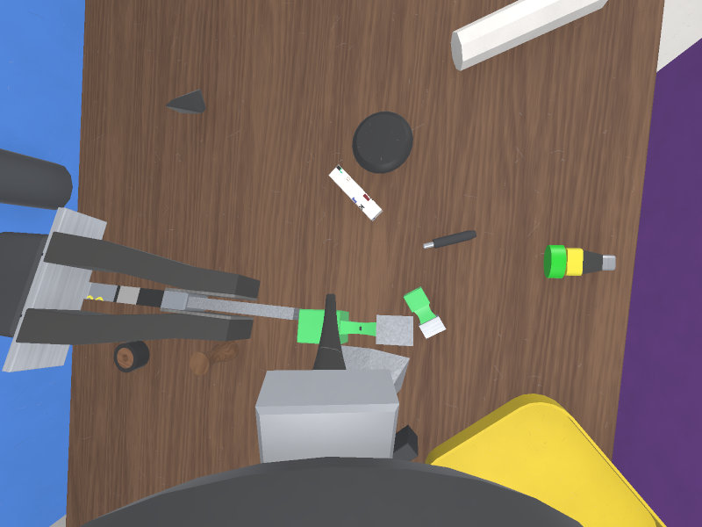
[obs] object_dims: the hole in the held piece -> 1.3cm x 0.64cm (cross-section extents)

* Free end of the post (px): [298, 314]
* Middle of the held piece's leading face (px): [305, 325]
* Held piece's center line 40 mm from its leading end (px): [391, 329]
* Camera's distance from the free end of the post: 13.4 cm
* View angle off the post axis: 69°
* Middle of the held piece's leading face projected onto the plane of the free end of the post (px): [295, 324]
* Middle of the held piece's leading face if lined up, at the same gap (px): [308, 315]
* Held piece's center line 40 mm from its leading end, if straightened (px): [391, 335]

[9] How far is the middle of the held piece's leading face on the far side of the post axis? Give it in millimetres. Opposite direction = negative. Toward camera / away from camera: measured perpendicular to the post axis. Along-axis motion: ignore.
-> -1.0

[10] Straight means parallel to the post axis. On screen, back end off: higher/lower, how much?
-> Higher, 4°

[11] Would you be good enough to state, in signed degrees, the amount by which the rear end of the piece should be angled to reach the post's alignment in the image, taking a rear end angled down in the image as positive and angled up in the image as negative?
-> +4°

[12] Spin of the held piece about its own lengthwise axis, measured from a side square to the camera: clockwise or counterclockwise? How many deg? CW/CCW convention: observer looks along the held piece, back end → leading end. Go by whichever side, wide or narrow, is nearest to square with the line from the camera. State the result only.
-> Counterclockwise, 2°

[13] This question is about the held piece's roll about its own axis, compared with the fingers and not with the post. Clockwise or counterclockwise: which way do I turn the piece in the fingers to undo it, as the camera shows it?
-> counterclockwise

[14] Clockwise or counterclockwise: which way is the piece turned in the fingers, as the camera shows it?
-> clockwise
